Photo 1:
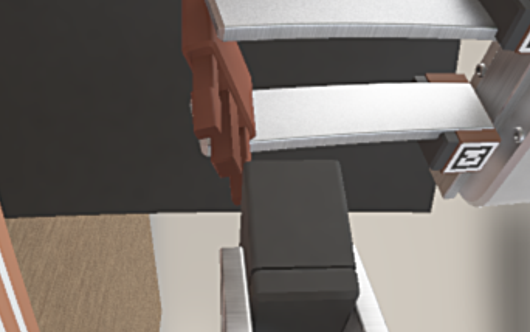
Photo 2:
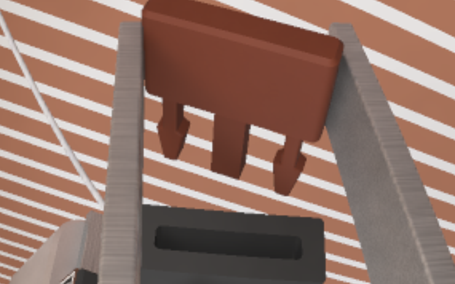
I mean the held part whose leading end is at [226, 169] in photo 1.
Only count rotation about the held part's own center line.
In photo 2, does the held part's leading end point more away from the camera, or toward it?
Away

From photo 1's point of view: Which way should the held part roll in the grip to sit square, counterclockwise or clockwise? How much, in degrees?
Clockwise, 24 degrees

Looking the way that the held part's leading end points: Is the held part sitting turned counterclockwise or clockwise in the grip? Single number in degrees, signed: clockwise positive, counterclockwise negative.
24

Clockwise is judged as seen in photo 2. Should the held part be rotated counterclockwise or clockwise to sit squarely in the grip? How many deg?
Counterclockwise, 24 degrees
